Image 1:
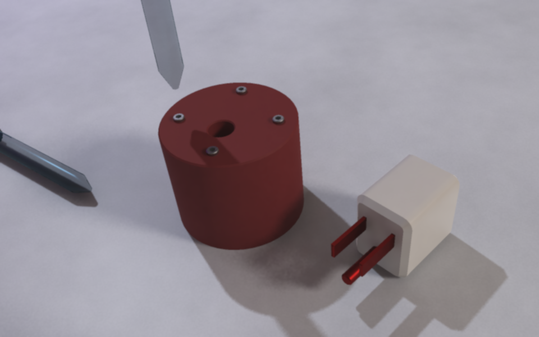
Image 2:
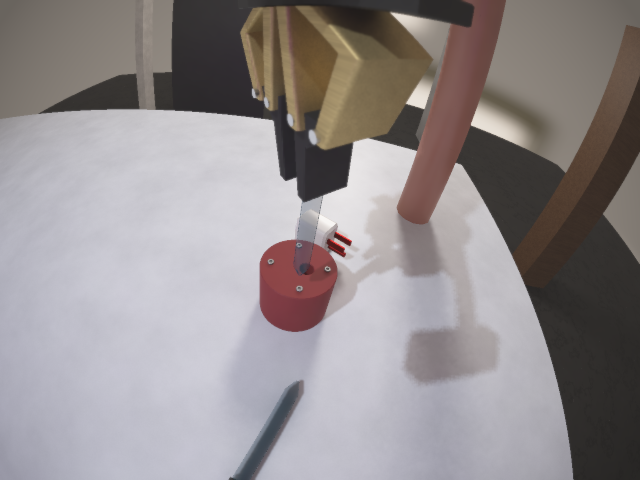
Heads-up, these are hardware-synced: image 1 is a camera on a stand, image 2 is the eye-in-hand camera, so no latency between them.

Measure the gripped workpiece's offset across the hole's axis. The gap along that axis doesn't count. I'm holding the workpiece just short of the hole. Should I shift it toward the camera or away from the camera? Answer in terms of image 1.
I should shift it toward the camera.
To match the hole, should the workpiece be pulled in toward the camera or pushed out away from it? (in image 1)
Pulled in
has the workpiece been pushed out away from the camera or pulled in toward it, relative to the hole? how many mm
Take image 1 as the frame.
pushed out away from the camera, 12.2 mm
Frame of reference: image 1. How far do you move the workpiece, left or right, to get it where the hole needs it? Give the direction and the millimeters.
13.9 mm right
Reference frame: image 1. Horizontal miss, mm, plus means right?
-13.9 mm
